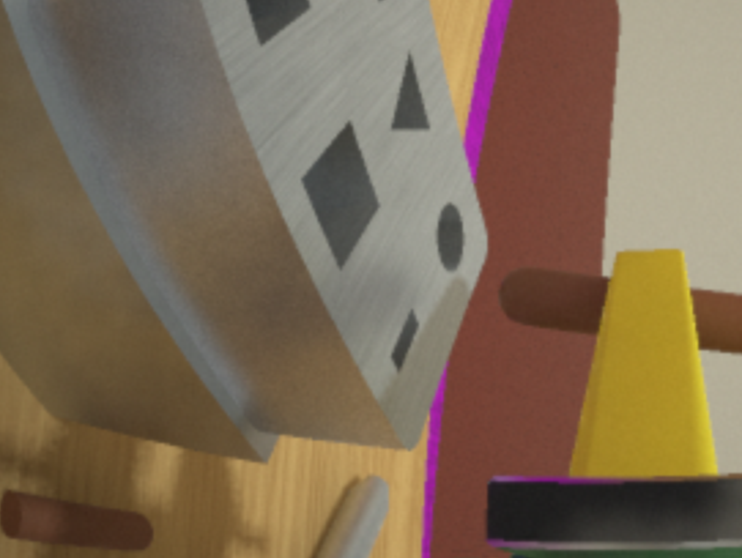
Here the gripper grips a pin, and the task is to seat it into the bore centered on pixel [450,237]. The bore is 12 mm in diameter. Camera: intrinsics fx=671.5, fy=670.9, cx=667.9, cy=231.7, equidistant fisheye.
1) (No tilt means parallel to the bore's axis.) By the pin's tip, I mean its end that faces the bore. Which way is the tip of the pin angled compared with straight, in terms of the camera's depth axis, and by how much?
Toward the camera, 3°

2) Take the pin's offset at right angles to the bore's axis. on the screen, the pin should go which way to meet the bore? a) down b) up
b

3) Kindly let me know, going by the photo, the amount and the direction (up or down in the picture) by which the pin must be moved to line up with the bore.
Up, 9.3 mm

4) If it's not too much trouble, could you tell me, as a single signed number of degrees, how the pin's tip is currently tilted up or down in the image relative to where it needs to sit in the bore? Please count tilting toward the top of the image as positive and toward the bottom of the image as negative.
+8°

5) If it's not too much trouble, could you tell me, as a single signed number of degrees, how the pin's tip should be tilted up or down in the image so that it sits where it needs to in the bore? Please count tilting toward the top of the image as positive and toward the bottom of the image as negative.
-8°
